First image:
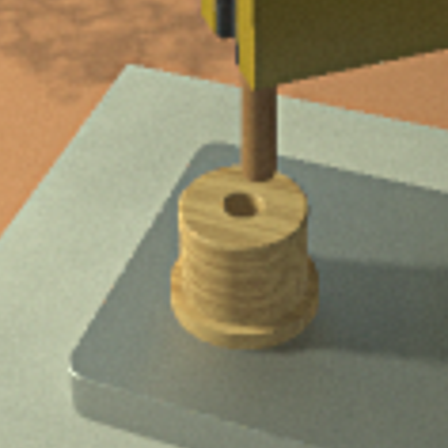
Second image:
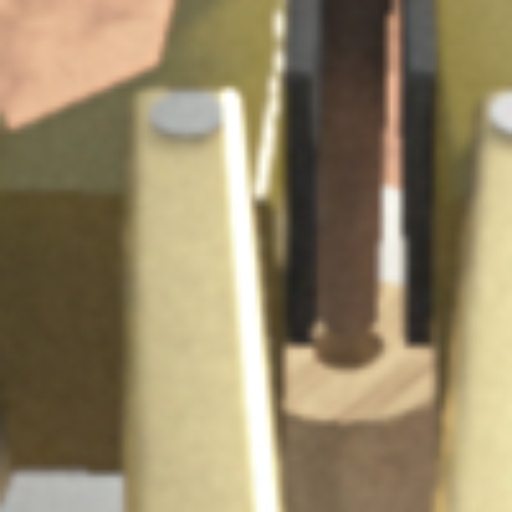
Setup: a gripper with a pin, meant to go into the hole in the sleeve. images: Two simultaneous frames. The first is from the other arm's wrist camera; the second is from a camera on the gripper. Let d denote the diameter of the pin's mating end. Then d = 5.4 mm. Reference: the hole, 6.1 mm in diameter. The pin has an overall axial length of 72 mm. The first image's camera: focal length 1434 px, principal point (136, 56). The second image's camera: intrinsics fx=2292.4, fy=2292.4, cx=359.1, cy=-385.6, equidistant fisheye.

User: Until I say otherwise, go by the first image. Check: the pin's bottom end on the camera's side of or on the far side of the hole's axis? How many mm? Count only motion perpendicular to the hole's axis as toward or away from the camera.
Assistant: Far side, 1.1 mm
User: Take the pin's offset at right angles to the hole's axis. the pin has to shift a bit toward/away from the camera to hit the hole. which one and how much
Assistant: toward, 1.1 mm
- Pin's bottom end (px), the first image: (259, 172)
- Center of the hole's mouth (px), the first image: (243, 205)
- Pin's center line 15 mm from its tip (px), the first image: (259, 93)
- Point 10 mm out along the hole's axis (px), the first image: (242, 156)
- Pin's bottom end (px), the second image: (347, 314)
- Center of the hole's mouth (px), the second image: (346, 346)
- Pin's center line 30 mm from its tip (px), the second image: (357, 18)
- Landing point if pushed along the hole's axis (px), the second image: (347, 366)
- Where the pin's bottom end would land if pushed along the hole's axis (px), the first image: (259, 200)
